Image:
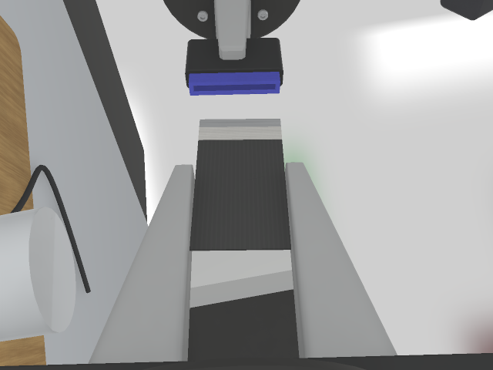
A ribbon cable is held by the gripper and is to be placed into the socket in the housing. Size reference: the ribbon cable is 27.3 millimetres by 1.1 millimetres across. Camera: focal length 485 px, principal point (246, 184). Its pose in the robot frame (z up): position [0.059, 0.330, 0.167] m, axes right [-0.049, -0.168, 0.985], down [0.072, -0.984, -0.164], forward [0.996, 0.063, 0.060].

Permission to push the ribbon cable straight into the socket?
No. Move the ribbon cable 1.7 mm left and 3.1 mm towards the camera. Then slide it straight in.
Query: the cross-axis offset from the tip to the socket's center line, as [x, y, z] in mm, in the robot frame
[-2.4, 2.0, -1.5]
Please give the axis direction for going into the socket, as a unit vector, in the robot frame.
[0.58, 0.80, 0.14]
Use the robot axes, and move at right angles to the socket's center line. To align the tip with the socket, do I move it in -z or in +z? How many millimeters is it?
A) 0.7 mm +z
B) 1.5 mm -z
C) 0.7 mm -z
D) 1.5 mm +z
B
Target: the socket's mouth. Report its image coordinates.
(234, 88)
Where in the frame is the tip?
(240, 120)
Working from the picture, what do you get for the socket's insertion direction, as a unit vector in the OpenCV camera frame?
[-0.03, -0.77, 0.64]
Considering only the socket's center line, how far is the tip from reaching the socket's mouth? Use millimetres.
13.1 mm
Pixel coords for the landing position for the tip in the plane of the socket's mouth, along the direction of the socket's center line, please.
(239, 94)
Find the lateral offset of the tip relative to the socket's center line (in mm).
3.5
